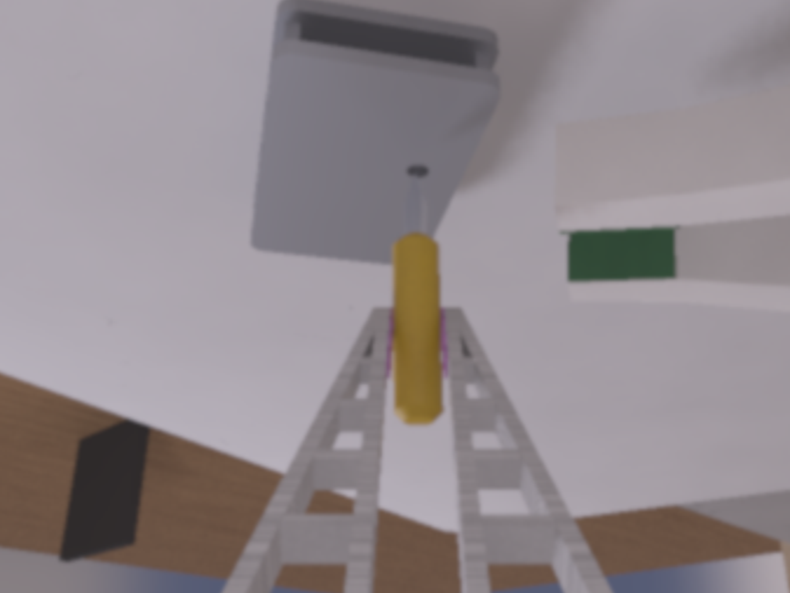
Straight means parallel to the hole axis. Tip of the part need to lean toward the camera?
No

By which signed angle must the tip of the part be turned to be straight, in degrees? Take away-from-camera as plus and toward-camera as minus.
+2.4°

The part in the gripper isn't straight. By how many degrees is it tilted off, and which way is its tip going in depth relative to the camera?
2.4°, tip toward the camera

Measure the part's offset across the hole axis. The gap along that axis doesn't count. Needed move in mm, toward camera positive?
-5 mm

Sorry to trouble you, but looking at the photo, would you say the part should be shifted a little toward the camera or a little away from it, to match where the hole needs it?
away
